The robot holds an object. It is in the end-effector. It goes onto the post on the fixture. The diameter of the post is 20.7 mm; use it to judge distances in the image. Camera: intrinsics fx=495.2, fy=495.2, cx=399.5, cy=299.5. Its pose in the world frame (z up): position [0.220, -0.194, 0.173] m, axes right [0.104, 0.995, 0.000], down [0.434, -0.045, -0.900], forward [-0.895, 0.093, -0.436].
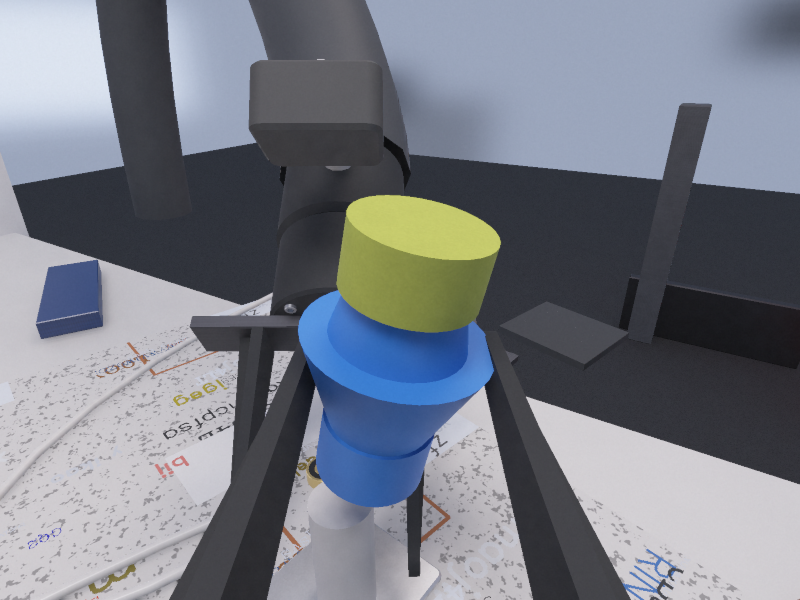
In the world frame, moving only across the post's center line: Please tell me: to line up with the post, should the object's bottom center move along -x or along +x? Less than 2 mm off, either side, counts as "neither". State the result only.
-x

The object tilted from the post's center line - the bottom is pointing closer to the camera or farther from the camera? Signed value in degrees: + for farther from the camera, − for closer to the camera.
6

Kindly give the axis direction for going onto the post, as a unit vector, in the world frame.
[0.00, 0.00, -1.00]

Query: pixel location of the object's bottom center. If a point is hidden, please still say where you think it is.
(369, 461)

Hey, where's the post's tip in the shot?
(340, 501)

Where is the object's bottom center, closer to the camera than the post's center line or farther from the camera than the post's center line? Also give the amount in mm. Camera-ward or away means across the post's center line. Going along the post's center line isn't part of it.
closer, 4 mm

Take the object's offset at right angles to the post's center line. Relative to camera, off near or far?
Near

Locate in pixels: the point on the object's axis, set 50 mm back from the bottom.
(402, 318)

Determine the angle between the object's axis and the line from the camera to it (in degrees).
42 degrees

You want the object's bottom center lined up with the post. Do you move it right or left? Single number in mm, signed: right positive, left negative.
-9

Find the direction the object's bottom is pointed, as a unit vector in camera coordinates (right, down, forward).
[-0.19, 0.85, 0.49]

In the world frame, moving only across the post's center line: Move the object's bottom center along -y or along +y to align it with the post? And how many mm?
-y, 9 mm

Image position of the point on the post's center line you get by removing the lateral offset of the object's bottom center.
(337, 454)

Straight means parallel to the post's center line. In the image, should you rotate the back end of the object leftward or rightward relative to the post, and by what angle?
Leftward, 10°

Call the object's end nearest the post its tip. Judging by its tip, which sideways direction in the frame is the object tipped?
Left

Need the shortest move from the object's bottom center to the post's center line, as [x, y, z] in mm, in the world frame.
[-3.8, -9.5, 0.0]

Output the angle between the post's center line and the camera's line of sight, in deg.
42 degrees

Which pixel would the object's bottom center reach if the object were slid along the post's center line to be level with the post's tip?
(371, 508)
